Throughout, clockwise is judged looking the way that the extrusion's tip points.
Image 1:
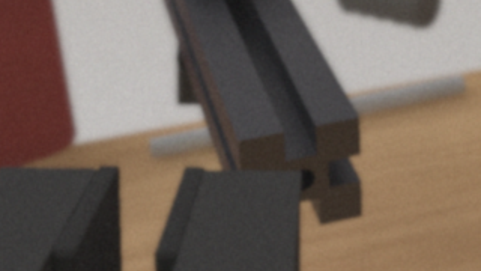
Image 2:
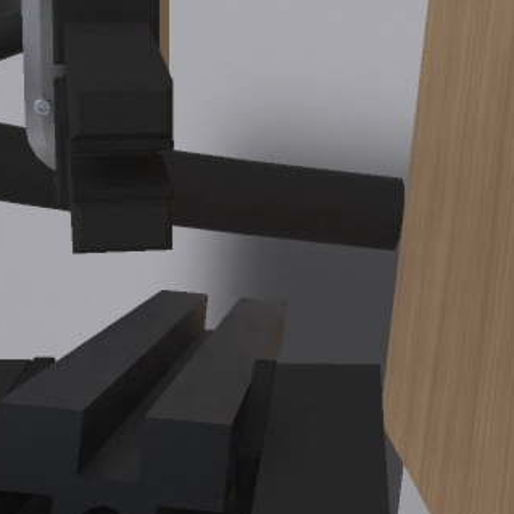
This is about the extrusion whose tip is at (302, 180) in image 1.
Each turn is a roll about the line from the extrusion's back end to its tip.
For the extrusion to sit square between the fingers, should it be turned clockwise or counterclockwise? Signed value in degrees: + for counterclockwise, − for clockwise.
+4.8
